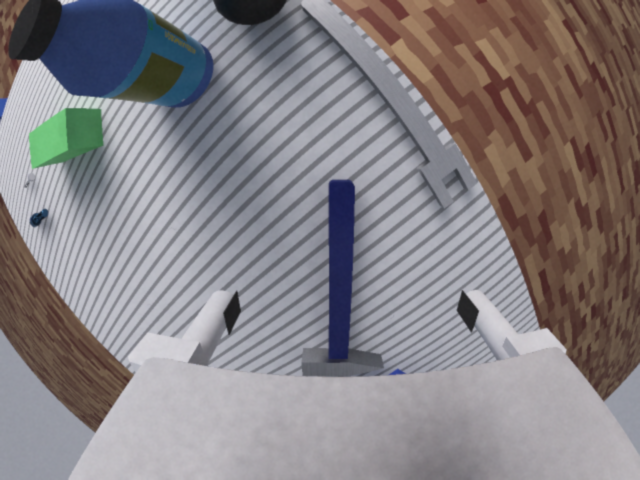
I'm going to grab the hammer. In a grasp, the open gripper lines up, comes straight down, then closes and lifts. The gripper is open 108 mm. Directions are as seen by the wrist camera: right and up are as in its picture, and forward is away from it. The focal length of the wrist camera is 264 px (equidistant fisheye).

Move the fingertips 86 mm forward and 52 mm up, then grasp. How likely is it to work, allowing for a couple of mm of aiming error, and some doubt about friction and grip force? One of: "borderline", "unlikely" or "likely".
borderline

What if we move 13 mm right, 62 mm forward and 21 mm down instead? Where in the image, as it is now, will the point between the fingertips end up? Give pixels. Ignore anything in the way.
(360, 311)

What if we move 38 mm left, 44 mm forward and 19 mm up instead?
(284, 258)
